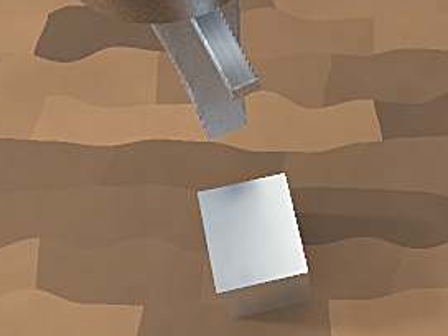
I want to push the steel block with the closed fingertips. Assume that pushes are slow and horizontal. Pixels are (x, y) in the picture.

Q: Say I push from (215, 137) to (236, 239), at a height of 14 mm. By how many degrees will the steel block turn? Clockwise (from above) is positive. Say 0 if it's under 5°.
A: -19
